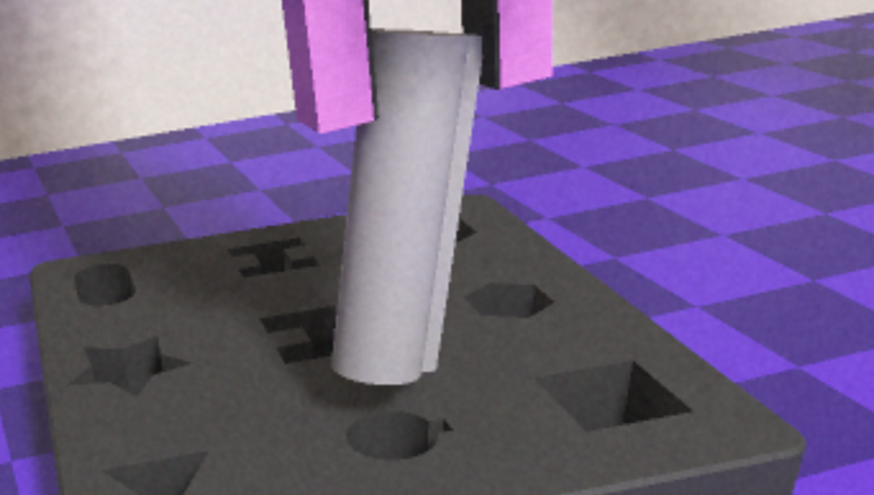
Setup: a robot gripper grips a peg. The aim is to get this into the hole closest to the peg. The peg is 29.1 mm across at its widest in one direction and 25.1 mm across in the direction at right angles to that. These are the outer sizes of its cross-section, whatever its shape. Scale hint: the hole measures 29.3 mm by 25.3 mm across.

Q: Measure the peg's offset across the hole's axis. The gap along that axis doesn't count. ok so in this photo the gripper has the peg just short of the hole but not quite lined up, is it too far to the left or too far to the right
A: too far to the left
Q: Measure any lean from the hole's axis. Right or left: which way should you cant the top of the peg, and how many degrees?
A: Left, 6 degrees
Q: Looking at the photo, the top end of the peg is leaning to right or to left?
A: right
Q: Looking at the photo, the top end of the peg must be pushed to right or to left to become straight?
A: left
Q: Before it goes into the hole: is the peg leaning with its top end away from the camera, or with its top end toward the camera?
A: away
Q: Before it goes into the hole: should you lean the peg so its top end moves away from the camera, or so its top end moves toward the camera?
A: toward
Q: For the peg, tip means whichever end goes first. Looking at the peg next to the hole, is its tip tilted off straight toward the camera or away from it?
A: Its tip is tilted off toward the camera.
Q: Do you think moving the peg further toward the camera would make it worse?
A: No
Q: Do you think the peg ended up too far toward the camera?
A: No
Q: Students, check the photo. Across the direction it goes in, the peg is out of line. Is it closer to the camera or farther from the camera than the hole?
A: Farther
